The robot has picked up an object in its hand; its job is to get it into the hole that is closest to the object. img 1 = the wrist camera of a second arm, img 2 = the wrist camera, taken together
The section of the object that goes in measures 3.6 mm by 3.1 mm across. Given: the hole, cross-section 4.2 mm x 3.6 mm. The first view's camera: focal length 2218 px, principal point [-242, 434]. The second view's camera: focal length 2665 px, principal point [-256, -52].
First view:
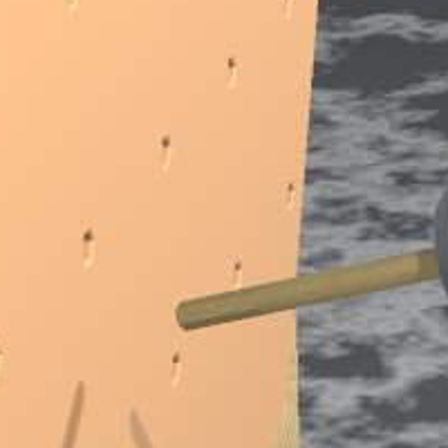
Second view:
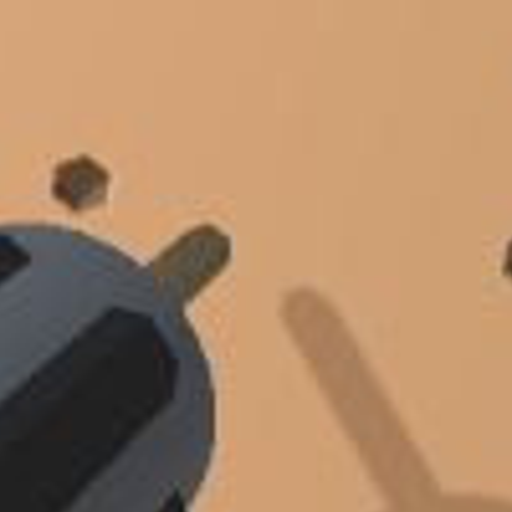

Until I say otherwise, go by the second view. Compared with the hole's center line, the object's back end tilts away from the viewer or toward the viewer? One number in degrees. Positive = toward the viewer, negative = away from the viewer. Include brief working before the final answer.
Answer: Tip at [207, 247]
30 mm back along its center line: [71, 369]
If it were straight, that would be at [228, 405]
The difference has a component of 32.8 px toward the viewer
At about 17.2 px/mm, that's 32.8 / 17.2 = 1.9 mm
Its back end leans asin(1.9 / 30) = 4° that way, so its tip points away from the viewer
So: 4

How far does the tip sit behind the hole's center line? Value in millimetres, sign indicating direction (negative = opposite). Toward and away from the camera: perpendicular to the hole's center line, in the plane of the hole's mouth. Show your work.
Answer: The second view: tip at [207, 247], hole at [83, 186]
The first view: tip at [181, 317], hole at [88, 248]
Let g be the gap along the axis, d the offset away from the second view's camera, and s the offset to the right in the second view
s ≈ 8.1 mm
In the second view it looks 3.8 mm out along the axis: 0.27 g + 0.96 d - 0.08 s = 3.8
In the first view it looks 11.5 mm out along the axis: 0.95 g - 0.25 d + 0.18 s = 11.5
Solving: g = 11.0 mm, d = 1.5 mm
So: 1.5

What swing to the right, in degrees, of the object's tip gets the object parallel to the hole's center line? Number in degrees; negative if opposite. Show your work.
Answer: Tip at [207, 247]
30 mm back along its center line: [71, 369]
If it were straight, that would be at [228, 405]
The difference has a component of 155.1 px to the left
At about 18.19 px/mm, that's 155.1 / 18.19 = 8.5 mm
Its back end leans asin(8.5 / 30) = 16° that way, so its tip points to the right
So: -16

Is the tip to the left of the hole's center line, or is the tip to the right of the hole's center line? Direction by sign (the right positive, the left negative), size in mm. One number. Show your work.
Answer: Tip at [207, 247], hole at [83, 186]
Gap along the axis ≈ 10.9 mm
Pushed straight in, it lands at [201, 202]
Its miss has a component of 117.1 px to the right
Scale that way ≈ 14.38 px/mm
Offset = 117.1 / 14.38 = 8.1 mm
So: 8.1

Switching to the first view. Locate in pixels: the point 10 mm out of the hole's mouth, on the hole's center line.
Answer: [169, 253]

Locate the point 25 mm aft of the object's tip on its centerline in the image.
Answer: [385, 273]

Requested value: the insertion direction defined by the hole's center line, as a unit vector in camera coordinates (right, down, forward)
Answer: [-0.89, -0.10, 0.44]

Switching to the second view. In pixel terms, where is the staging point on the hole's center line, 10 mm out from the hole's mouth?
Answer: [82, 226]

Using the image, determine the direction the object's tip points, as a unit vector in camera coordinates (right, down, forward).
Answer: [0.41, -0.13, 0.90]

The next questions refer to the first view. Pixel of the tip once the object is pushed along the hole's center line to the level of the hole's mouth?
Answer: [92, 310]

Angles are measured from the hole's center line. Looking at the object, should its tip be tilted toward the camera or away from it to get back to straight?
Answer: toward

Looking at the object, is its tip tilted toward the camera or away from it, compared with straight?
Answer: away
